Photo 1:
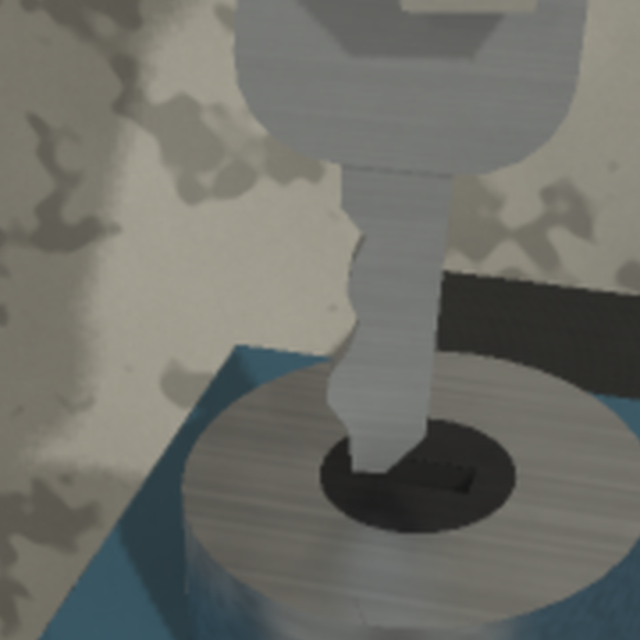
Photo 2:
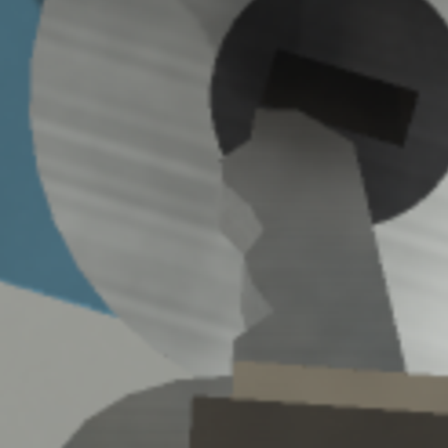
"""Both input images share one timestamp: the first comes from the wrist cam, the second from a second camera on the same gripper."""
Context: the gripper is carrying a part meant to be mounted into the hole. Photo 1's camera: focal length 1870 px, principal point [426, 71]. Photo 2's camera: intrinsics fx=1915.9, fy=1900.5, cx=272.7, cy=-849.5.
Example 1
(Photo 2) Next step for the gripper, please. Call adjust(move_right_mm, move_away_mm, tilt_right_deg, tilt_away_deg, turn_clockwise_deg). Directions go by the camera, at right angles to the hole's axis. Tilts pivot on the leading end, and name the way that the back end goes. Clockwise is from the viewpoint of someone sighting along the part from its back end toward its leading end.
adjust(3.1, -0.9, -5, -1, 13)
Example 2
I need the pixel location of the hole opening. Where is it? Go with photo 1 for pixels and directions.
[418, 473]
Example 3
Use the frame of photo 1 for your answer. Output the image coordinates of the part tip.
[369, 461]
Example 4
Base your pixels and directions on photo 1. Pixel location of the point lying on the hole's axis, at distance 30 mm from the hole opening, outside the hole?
[419, 39]
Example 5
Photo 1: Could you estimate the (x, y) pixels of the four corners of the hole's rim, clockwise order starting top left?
[369, 453], [477, 469], [467, 494], [357, 477]
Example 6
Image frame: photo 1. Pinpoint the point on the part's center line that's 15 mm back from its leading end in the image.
[388, 254]
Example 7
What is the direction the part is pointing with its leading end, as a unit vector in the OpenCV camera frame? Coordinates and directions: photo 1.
[-0.09, 0.91, 0.40]
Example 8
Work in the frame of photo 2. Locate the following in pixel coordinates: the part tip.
[275, 132]
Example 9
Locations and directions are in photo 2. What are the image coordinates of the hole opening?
[340, 97]
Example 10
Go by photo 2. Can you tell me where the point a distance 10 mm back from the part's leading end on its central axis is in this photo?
[293, 248]
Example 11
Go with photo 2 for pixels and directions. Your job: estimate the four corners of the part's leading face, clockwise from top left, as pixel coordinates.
[255, 109], [297, 110], [294, 156], [252, 155]
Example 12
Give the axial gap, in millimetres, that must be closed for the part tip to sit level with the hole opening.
1.6 mm
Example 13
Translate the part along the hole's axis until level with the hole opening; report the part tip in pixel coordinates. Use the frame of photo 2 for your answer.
[275, 116]
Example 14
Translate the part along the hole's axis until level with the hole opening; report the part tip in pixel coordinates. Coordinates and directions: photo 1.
[369, 483]
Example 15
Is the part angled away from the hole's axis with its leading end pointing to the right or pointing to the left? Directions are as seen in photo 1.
left
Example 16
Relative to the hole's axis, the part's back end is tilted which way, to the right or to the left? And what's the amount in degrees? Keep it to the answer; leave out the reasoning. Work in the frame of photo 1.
right, 5°
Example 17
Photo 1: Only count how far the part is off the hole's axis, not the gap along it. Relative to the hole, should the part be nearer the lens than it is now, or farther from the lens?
Farther
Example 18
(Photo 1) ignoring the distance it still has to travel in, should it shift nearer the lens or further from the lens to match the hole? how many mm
further from the lens, 1.0 mm
